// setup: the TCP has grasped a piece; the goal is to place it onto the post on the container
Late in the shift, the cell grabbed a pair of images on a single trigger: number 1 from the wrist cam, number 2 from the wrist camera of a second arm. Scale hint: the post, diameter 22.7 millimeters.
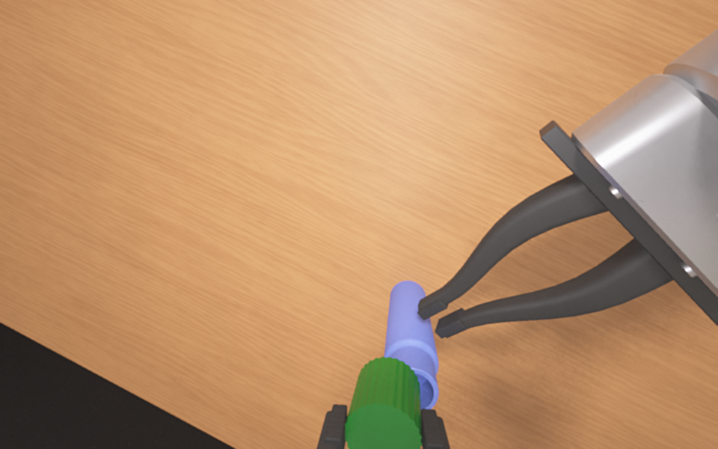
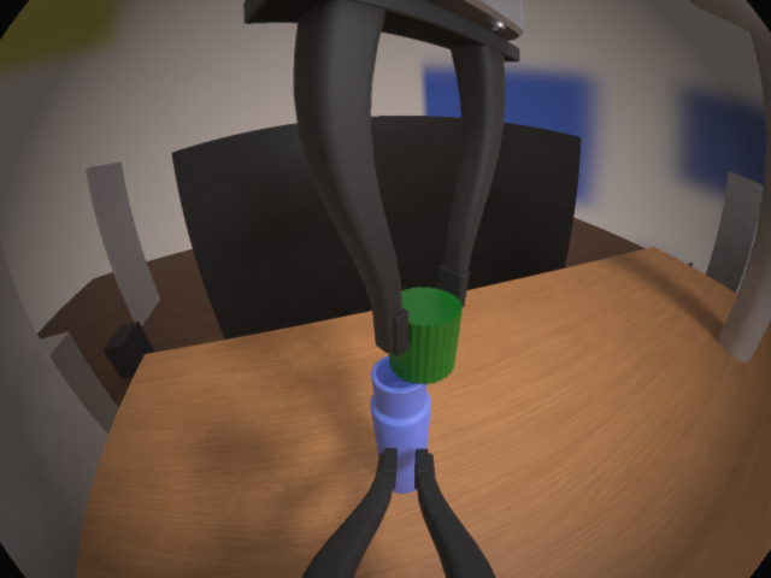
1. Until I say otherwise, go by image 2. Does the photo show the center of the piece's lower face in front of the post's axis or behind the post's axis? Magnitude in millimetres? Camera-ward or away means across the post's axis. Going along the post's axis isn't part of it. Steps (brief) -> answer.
Image 2: leading end at (422, 360), post at (399, 371)
Image 1: leading end at (388, 385), post at (412, 392)
Let g be the gap along the axis, d the offset away from image 2's camera, and s the offset to the right in image 2
s ≈ 9.3 mm
In image 2 it looks 3.9 mm out along the axis: 0.71 g + 0.71 d - 0.04 s = 3.9
In image 1 it looks -10.1 mm across the axis (right is positive): -0.75 d - 0.66 s = -10.1
Solving: g = 0.7 mm, d = 5.3 mm
So: Behind, 5.3 mm
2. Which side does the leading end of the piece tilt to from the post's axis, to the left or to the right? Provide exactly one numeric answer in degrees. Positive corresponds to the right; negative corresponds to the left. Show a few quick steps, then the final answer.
Leading end at (422, 360)
20 mm back along its center line: (424, 320)
If it were straight, that would be at (422, 321)
The difference has a component of 1.3 px to the right
At about 2.68 px/mm, that's 1.3 / 2.68 = 0.5 mm
Its tail end leans asin(0.5 / 20) = 1° that way, so its leading end points to the left
So: -1
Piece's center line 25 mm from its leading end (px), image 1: (382, 433)
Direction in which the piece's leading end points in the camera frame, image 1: [0.17, -0.16, 0.97]
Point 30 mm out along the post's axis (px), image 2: (396, 308)
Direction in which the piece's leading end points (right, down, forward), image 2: [0.03, 0.88, 0.47]
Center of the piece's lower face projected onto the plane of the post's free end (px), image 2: (422, 362)
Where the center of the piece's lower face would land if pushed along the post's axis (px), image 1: (388, 384)
